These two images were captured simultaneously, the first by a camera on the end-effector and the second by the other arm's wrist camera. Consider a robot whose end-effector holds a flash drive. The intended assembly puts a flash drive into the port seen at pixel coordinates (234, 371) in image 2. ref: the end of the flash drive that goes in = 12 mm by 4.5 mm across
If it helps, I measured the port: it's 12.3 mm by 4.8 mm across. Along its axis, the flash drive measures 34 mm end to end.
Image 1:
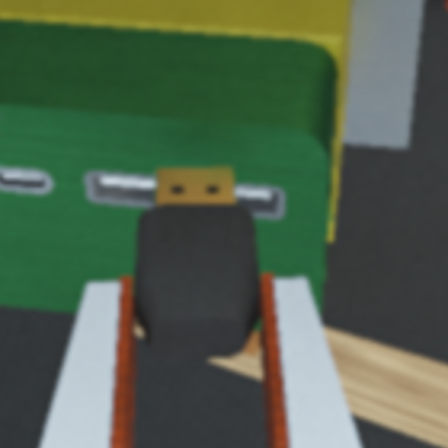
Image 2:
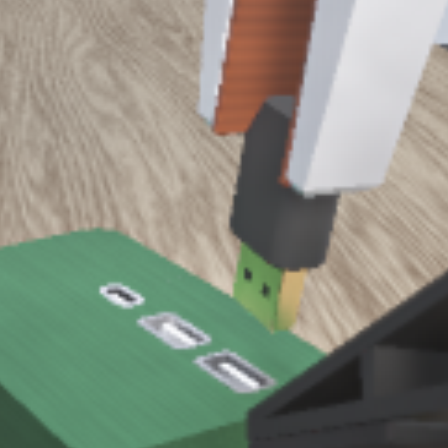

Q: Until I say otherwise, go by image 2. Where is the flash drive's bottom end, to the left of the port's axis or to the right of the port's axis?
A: Right
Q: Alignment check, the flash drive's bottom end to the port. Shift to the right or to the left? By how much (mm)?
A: 4.2 mm left
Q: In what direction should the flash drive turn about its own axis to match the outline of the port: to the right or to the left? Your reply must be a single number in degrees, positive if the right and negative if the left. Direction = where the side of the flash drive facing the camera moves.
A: 1
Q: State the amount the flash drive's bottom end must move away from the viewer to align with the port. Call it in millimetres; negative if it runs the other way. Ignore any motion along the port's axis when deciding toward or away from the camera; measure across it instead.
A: -10.1
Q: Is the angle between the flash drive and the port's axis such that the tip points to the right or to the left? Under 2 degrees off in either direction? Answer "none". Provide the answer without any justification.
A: Left
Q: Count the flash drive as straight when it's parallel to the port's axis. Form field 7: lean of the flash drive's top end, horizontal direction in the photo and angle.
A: Right, 9°
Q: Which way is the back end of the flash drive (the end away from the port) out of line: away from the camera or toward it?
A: Toward it
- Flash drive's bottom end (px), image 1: (195, 178)
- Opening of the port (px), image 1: (239, 199)
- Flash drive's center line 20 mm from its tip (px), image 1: (196, 264)
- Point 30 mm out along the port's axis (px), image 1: (211, 341)
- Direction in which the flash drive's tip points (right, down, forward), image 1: [-0.02, -0.54, 0.84]
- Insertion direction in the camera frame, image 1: [0.15, -0.60, 0.78]
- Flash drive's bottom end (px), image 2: (262, 312)
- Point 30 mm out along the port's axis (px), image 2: (234, 185)
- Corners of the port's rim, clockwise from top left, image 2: (200, 360), (226, 353), (270, 383), (243, 390)
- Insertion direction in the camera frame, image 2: [0.03, 0.83, 0.55]
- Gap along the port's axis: 5.7 mm
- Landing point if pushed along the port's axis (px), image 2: (262, 344)
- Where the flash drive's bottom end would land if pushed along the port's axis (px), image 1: (201, 154)
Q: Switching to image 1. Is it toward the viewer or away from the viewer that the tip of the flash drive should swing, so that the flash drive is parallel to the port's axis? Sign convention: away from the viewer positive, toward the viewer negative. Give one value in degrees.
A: -6
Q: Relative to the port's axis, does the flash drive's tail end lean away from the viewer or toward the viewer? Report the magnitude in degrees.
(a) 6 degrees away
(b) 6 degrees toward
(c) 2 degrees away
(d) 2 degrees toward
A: b
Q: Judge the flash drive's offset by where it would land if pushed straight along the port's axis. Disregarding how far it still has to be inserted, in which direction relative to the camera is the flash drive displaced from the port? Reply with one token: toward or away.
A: toward
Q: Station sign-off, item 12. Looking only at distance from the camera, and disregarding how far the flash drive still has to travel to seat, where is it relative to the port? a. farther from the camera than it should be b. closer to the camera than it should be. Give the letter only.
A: b
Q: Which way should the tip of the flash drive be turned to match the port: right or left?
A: Right
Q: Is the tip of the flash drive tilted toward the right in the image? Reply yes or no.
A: no
